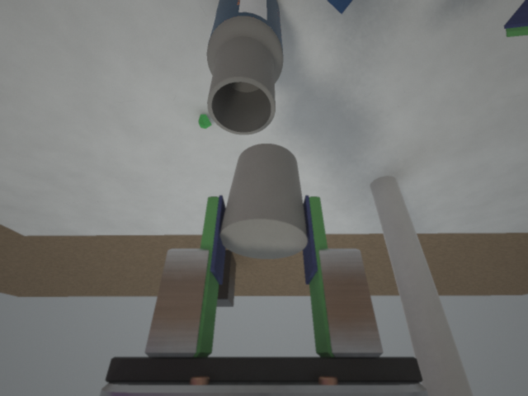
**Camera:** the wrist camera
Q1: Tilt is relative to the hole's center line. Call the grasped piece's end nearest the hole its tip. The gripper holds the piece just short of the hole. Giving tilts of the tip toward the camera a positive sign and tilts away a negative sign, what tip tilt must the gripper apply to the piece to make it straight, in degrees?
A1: +3°
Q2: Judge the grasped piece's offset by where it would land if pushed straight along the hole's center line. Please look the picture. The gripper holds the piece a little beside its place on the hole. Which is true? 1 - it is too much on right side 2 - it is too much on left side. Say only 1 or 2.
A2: 1
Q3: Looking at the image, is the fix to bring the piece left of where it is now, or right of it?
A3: The fix is to bring it left.
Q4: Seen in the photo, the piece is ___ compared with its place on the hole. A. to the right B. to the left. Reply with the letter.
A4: A
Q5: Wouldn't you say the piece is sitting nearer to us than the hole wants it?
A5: No
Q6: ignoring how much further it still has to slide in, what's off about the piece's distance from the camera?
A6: it's too far
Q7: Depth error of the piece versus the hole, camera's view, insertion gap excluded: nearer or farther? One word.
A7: farther
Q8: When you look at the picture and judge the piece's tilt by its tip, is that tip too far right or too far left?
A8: The tip is too far right.
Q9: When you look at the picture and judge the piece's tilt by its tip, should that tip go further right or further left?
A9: The tip should go further left.
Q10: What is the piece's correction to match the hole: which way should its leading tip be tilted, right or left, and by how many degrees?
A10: Left, 3 degrees
